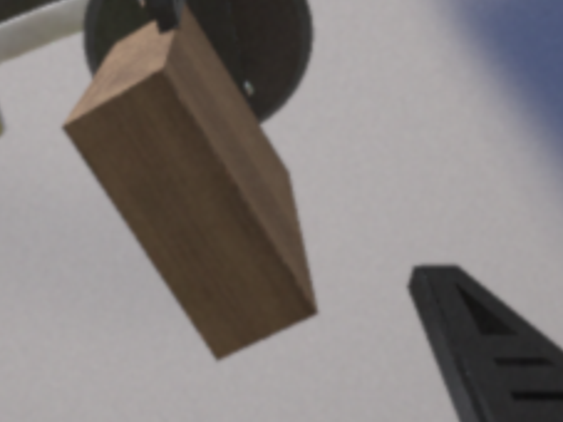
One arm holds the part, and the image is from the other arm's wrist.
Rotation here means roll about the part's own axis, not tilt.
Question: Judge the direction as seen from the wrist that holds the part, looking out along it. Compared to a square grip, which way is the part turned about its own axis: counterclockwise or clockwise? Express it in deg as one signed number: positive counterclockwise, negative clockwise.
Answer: -20
